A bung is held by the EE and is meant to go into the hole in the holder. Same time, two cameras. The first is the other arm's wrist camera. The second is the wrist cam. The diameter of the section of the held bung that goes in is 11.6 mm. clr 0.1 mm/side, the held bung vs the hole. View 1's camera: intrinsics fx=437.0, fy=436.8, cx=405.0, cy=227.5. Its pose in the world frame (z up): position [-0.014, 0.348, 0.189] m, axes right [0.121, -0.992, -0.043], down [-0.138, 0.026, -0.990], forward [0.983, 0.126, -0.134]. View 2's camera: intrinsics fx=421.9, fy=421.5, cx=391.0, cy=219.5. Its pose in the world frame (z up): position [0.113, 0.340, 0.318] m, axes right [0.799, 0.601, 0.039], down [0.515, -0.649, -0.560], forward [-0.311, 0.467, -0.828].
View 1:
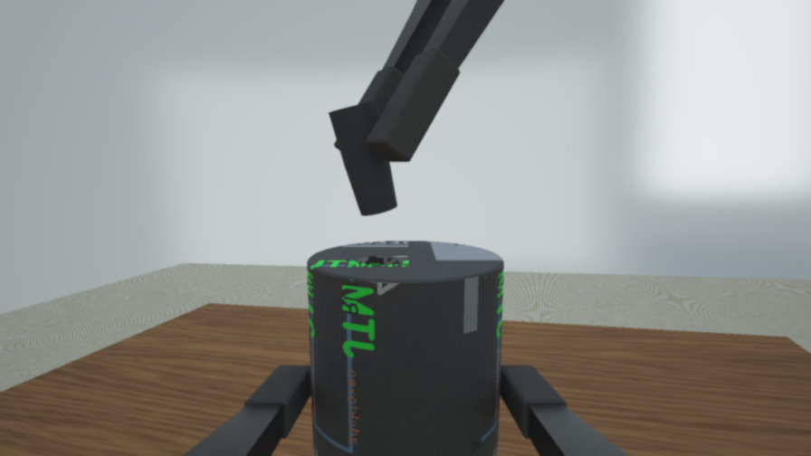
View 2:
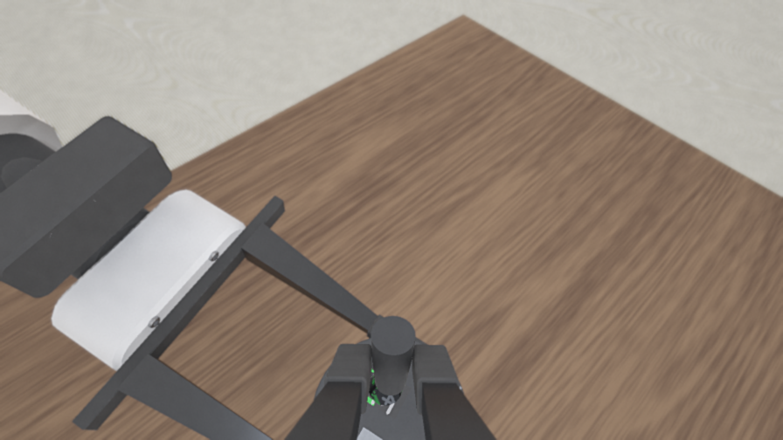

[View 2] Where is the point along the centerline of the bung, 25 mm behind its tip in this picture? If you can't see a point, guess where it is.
(393, 337)

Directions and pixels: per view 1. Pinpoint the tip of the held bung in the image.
(379, 210)

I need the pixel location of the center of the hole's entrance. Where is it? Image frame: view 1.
(381, 260)

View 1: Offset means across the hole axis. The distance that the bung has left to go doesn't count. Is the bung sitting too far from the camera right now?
Yes

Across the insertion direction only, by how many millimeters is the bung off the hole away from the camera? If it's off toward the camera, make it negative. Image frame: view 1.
+1.6 mm

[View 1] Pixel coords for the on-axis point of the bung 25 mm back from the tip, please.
(354, 113)

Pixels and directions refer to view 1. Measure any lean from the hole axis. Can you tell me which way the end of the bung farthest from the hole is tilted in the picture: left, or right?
Left

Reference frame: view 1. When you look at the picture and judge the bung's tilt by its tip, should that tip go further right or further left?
The tip should go further left.

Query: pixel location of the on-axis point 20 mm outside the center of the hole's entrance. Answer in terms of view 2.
(385, 374)

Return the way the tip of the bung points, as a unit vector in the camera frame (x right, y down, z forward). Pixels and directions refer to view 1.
[0.23, 0.94, 0.25]

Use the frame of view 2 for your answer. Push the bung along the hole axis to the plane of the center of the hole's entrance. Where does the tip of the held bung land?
(390, 388)

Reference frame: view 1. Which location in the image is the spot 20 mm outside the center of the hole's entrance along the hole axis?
(380, 183)

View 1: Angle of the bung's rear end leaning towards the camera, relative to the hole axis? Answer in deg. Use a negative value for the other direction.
6

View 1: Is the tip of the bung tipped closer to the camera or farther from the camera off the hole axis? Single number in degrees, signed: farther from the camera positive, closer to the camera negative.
6

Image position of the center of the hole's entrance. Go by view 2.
(385, 387)

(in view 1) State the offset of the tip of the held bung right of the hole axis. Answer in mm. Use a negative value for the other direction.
-0.4

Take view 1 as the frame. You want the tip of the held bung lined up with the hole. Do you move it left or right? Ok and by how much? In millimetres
right, 0.4 mm

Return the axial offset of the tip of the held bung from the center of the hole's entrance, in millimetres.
13.0 mm

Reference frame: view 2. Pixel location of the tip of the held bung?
(390, 380)

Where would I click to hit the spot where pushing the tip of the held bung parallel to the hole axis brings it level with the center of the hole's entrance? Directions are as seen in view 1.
(379, 259)
